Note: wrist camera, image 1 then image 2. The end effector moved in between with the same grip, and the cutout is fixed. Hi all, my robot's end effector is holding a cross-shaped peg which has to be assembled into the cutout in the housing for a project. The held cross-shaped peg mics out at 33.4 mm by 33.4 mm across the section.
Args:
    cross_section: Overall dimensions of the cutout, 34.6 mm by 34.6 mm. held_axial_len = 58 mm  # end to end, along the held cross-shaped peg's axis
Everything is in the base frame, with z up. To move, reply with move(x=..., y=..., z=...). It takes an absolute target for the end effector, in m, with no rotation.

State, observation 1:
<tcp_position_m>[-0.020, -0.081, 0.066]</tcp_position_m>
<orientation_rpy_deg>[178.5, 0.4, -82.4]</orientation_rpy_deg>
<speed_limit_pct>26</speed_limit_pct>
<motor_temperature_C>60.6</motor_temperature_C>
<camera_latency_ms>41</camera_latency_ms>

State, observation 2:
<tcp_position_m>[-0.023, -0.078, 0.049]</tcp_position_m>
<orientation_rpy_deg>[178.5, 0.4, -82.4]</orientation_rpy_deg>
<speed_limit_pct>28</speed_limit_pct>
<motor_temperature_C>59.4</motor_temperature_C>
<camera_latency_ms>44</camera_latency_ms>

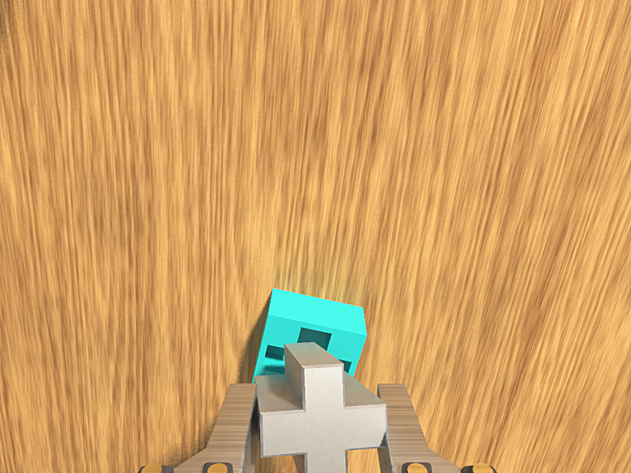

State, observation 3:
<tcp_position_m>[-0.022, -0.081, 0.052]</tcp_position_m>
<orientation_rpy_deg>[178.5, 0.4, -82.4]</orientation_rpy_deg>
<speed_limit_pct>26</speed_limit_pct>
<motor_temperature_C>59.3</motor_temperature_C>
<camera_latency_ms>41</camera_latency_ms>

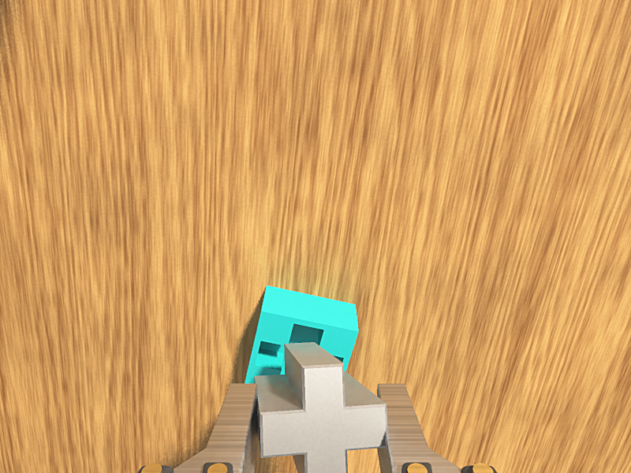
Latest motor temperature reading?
59.3 C
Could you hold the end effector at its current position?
move(x=-0.022, y=-0.081, z=0.052)
